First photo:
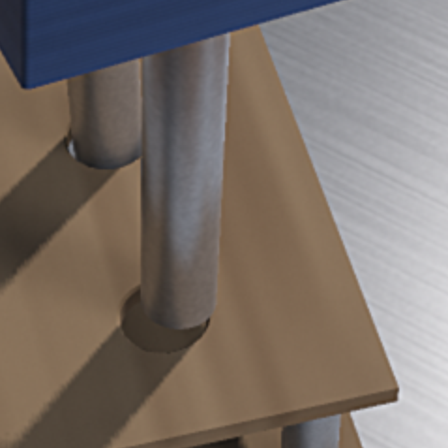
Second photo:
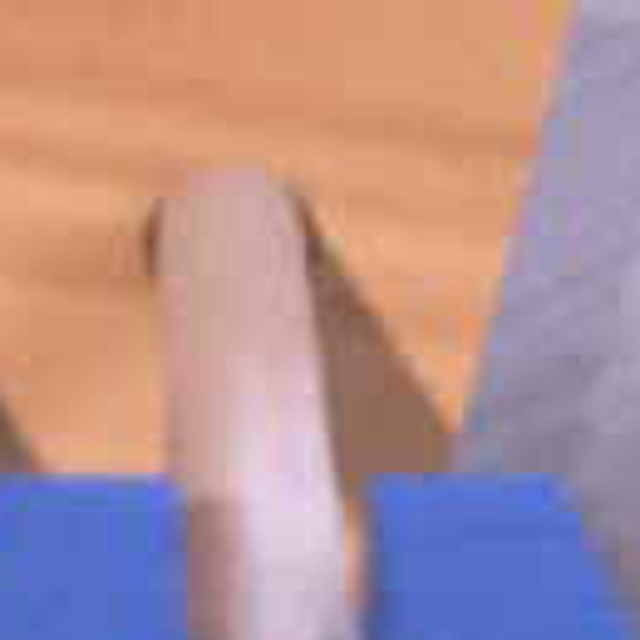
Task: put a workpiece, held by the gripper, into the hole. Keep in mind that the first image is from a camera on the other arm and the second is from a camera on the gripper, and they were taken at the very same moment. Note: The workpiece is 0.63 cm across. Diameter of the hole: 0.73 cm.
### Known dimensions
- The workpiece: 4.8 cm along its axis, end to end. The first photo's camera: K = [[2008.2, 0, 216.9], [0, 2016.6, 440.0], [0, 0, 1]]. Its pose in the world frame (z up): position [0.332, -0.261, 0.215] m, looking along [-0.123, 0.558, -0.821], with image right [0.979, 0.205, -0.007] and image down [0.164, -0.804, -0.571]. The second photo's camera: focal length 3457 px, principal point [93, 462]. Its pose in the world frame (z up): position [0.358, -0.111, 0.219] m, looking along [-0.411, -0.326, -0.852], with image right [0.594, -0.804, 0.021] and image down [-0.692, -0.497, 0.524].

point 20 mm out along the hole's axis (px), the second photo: [257, 488]
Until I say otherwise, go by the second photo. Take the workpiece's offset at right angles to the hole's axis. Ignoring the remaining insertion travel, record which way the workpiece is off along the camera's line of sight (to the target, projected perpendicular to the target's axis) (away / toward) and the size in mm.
Toward, 1 mm
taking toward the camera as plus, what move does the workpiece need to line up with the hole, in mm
-1 mm
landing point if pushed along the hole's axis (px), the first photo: [178, 308]
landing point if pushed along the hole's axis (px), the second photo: [227, 218]
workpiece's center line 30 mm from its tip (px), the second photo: [256, 567]
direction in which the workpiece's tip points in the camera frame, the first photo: [-0.03, 0.60, 0.80]
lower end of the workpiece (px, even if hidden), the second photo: [228, 221]
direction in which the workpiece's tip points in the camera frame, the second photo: [0.00, -0.48, 0.88]
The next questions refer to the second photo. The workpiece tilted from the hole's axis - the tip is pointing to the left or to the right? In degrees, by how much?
right, 1°
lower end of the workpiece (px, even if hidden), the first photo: [178, 306]
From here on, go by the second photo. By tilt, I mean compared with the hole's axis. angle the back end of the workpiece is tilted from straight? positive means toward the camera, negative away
+3°
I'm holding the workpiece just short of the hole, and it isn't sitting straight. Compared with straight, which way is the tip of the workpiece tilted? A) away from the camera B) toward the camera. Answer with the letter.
A
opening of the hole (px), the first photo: [163, 315]
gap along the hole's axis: 0 mm
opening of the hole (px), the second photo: [229, 247]
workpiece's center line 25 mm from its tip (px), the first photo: [184, 81]
